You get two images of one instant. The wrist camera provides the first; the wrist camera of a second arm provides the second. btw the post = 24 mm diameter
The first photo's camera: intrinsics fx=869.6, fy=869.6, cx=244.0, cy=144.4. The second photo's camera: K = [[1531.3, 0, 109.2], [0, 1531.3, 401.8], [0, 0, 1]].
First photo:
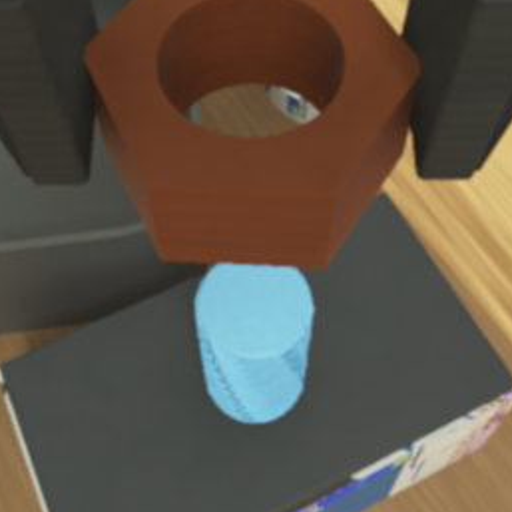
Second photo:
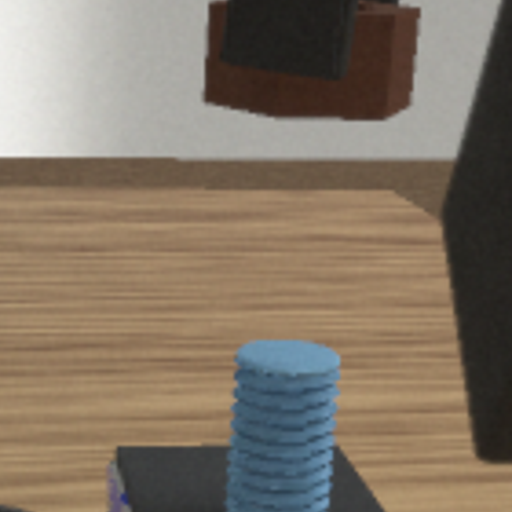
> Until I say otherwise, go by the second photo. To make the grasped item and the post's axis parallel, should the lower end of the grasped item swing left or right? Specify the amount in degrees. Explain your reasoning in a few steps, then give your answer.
Lower end at (307, 105)
10 mm back along its center line: (311, 56)
If it were straight, that would be at (311, 56)
The difference has a component of 0.0 px right
At about 4.87 px/mm, that's 0.0 / 4.87 = 0.0 mm
Its top leans asin(0.0 / 10) = 0° that way
Answer: 0°
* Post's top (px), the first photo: (254, 301)
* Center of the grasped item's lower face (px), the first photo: (251, 148)
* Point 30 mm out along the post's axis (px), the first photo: (253, 228)
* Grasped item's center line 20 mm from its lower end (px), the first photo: (250, 61)
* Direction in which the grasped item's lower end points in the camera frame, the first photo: [0.01, 0.56, 0.83]
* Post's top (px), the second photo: (288, 353)
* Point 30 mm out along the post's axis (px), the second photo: (299, 220)
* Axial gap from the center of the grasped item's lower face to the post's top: 54.4 mm
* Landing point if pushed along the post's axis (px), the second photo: (288, 353)
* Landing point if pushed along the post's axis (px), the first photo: (254, 301)
